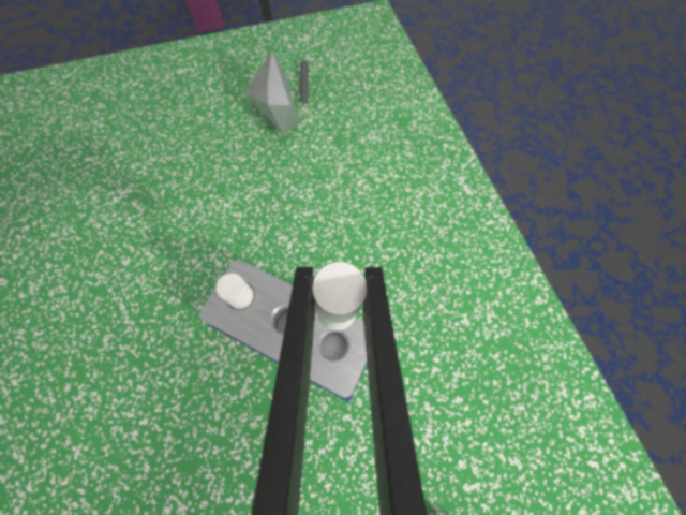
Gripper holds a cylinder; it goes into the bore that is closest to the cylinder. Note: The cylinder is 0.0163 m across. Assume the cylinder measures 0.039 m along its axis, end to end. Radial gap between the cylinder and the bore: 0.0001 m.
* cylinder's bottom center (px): [336, 310]
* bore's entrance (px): [333, 344]
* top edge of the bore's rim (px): [334, 331]
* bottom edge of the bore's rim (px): [333, 358]
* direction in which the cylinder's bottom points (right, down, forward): [-0.04, 0.34, 0.94]

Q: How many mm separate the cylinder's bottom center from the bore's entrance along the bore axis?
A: Unclear when looking along the axis: probably 64 to 86 mm. A side view would help.
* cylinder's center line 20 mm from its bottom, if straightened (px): [335, 298]
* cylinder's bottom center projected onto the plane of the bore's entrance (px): [337, 336]

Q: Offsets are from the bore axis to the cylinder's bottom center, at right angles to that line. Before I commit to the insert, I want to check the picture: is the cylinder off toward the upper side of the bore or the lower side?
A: It's off toward the upper side in the picture.

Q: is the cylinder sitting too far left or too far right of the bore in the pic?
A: too far right

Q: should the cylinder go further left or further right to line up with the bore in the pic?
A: further left

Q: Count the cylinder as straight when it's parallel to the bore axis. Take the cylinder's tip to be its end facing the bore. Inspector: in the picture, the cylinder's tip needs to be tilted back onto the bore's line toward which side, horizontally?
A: Right

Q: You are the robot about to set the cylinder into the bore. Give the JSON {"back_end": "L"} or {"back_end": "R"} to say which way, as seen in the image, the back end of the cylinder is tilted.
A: {"back_end": "R"}

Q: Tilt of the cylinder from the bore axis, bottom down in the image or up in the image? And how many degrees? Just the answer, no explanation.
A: 2 degrees up

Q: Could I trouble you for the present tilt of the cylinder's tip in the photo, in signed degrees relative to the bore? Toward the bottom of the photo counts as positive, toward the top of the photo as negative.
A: -2°
